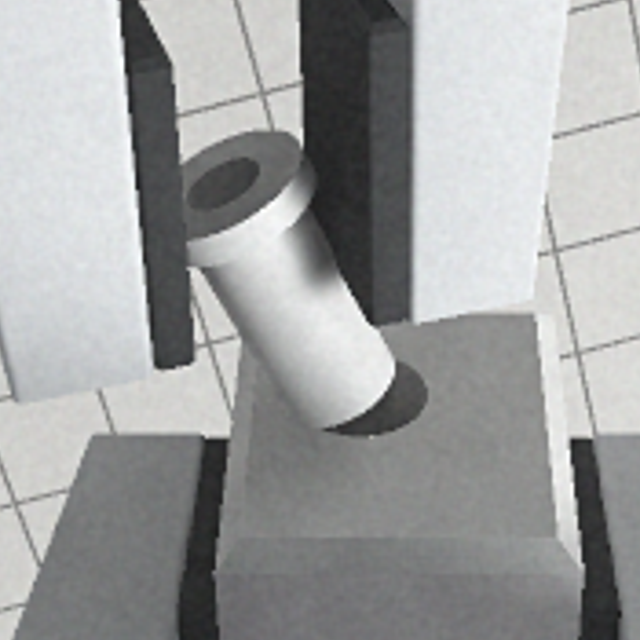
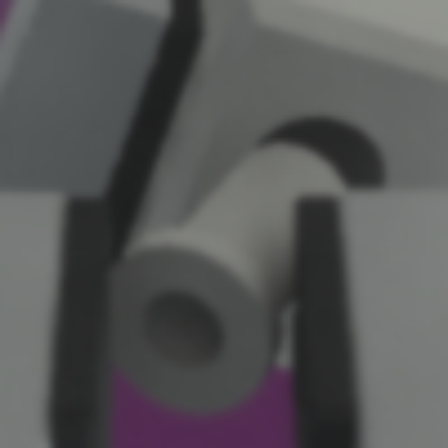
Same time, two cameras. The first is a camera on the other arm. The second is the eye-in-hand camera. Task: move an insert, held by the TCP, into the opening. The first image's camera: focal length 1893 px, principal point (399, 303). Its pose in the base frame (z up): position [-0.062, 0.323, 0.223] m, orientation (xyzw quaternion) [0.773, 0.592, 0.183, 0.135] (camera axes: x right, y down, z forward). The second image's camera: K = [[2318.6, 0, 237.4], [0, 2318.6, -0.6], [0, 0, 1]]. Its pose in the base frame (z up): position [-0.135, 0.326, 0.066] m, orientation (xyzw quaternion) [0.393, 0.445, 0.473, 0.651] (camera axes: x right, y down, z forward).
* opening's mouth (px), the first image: (361, 393)
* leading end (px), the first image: (340, 385)
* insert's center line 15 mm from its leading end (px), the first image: (234, 204)
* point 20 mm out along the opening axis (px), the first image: (357, 122)
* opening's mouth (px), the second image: (315, 177)
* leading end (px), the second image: (290, 201)
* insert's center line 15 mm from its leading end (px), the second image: (193, 316)
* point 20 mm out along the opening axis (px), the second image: (332, 380)
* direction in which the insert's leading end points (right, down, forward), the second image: [0.37, -0.34, 0.86]
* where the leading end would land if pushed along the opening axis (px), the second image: (289, 186)
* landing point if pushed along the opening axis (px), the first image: (340, 405)

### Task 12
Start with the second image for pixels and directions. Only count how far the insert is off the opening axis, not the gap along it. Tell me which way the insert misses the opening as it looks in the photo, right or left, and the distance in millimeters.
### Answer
Left, 1.6 millimeters

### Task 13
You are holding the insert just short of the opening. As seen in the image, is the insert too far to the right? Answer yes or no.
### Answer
No

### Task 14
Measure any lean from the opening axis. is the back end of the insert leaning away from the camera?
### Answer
no

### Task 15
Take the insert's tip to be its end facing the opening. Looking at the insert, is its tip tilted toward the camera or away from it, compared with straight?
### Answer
away

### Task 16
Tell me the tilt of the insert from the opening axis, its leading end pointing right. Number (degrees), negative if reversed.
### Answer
22

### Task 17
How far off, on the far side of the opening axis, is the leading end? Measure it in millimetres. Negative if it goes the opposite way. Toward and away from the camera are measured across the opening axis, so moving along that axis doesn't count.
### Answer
0.6
